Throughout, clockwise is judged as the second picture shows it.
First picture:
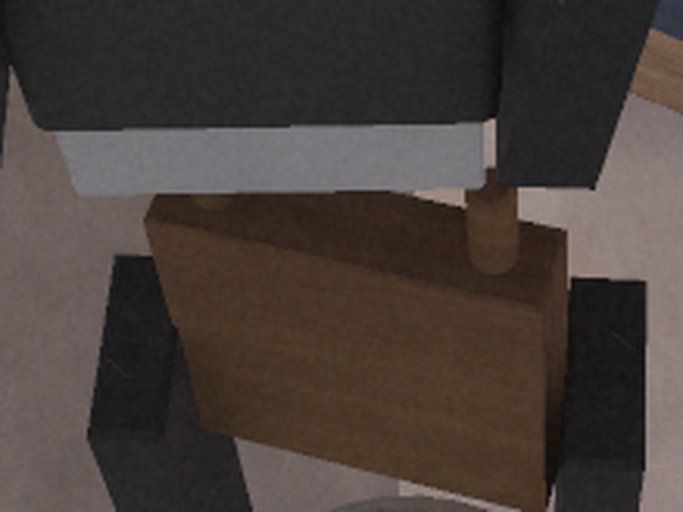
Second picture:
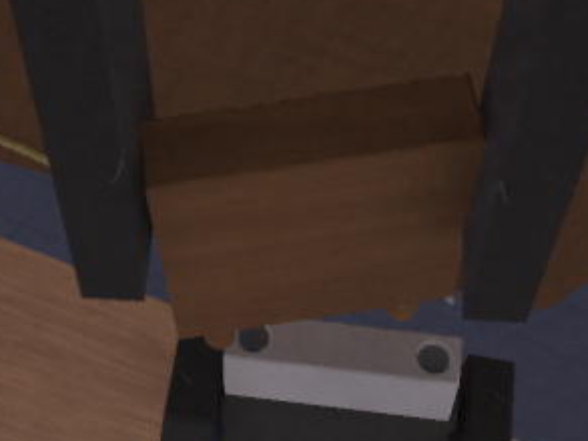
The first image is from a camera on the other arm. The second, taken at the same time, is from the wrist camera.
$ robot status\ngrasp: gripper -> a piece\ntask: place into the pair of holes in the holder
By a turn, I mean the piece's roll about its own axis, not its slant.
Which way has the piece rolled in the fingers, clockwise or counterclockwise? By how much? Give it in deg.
Counterclockwise, 12°

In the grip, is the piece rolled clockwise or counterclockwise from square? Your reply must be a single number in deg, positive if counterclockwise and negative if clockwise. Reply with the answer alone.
12
